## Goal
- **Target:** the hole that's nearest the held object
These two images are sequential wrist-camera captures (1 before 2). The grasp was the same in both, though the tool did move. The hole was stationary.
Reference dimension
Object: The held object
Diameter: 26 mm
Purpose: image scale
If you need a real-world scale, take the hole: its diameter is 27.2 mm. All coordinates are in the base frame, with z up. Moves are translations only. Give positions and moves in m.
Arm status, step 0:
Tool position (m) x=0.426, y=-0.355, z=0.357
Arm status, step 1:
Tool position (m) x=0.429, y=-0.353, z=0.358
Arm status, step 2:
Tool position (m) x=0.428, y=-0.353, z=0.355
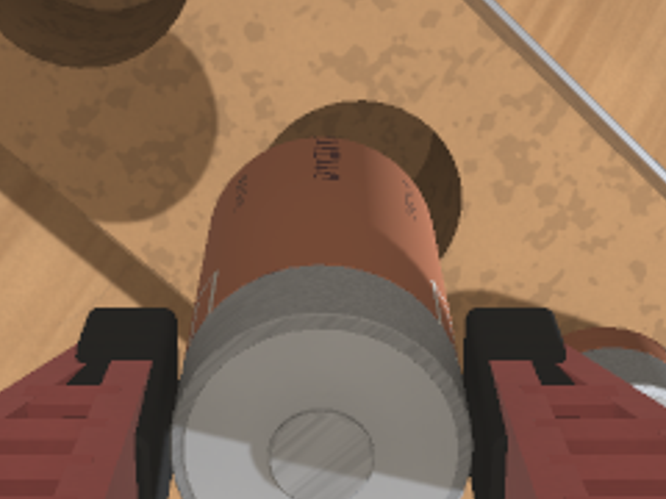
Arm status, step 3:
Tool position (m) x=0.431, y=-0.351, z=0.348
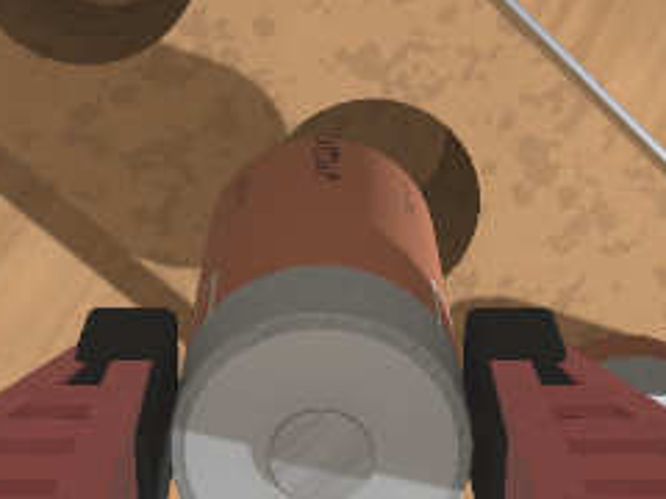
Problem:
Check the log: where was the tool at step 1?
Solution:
x=0.429, y=-0.353, z=0.358
